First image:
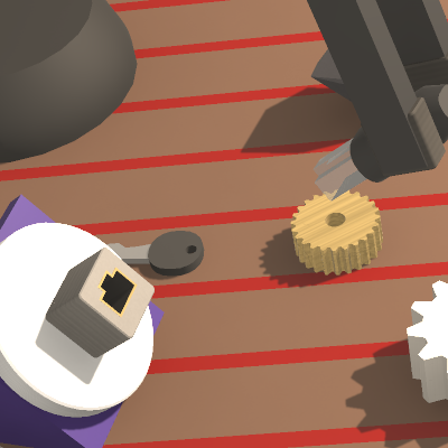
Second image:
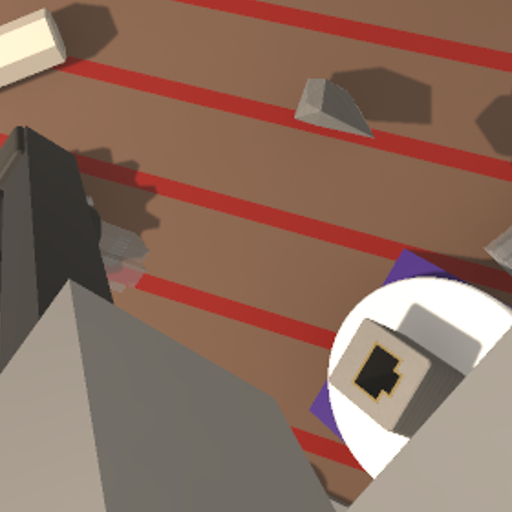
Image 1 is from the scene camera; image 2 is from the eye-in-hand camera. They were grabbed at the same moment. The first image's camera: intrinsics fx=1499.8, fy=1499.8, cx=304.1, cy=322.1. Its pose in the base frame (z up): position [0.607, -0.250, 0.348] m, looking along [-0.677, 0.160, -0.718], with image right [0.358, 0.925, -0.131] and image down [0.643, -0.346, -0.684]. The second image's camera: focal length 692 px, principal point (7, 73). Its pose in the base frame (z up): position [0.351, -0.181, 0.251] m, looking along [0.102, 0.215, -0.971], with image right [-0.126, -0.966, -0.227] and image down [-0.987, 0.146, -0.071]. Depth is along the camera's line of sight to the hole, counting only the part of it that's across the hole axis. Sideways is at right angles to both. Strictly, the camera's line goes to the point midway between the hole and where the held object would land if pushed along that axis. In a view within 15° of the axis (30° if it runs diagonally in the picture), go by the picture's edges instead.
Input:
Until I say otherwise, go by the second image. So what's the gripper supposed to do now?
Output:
Tilt the held component's tail end 2° up in the image, pivoting on its tip. Twist it 9° counterclockwise, as seen from its tail end. Shift the held component 1.6 mm down in the image and 3.5 mm closer to the camera. Then guide it straight in.
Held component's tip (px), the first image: (329, 180)
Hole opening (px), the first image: (118, 292)
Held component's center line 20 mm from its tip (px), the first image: (384, 146)
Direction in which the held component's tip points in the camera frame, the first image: [-0.67, 0.37, 0.64]
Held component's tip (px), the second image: (129, 263)
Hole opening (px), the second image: (376, 371)
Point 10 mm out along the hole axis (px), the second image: (354, 362)
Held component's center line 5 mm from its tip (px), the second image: (112, 257)
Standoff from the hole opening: 90.2 mm
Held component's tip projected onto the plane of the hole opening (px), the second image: (366, 360)
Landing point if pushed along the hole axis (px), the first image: (127, 301)

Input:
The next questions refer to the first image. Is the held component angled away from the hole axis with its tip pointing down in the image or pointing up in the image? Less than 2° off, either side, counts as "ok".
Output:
ok
